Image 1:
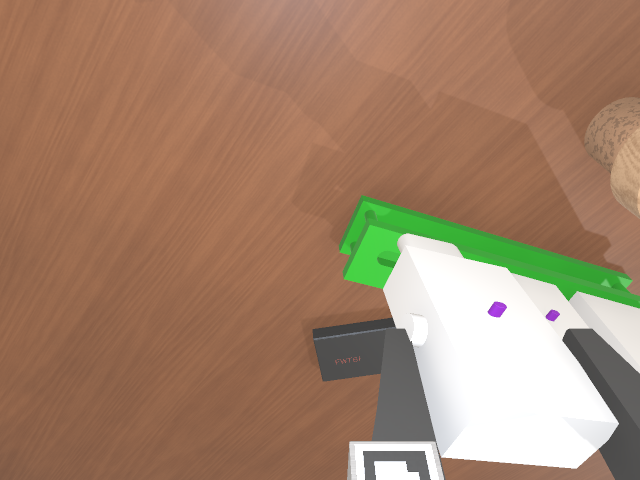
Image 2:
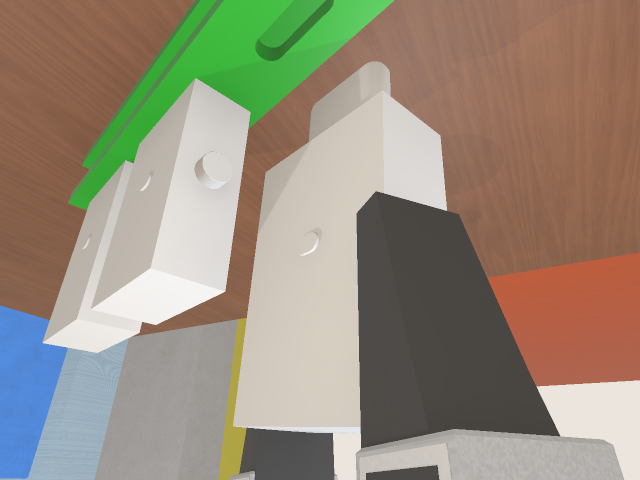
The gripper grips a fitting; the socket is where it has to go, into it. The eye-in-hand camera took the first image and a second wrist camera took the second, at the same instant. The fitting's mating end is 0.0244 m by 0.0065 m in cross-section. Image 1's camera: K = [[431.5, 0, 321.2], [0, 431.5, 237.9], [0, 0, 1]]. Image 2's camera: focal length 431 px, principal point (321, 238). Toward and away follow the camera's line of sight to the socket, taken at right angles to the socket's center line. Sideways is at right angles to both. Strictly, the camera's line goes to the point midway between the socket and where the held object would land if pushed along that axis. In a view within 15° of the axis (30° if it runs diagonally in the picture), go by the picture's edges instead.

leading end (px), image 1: (426, 245)
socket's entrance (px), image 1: (406, 263)
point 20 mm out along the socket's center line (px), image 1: (417, 295)
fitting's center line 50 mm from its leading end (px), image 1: (484, 350)
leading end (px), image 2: (348, 91)
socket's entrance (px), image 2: (292, 25)
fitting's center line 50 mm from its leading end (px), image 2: (342, 284)
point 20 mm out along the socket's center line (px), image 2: (287, 84)
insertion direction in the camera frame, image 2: [0.02, -0.88, 0.48]
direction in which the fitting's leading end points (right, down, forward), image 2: [0.05, -0.90, 0.44]
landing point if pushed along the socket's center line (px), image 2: (347, 60)
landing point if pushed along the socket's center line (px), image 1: (419, 229)
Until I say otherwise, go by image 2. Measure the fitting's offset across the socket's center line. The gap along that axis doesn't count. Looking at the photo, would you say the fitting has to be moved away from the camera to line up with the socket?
No
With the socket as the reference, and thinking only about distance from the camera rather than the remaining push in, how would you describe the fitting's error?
Further from the camera than the target
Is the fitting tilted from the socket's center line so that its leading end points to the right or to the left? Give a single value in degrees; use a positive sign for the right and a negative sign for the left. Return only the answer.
1
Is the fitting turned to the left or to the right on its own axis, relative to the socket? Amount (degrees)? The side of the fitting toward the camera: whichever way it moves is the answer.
left, 1 deg
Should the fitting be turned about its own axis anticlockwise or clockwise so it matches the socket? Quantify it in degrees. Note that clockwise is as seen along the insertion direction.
clockwise, 1 deg
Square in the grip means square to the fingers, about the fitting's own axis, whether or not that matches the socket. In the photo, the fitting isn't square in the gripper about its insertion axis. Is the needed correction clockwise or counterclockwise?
Counterclockwise
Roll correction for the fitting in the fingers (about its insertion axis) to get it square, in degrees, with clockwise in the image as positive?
-18°
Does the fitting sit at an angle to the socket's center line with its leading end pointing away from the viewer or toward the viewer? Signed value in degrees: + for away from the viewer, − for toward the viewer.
-3
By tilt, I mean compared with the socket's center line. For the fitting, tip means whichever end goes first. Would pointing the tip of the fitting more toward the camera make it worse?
Yes
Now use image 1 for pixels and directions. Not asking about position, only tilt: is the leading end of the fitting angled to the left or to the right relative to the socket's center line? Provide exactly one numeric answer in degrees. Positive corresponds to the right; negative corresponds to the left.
-3
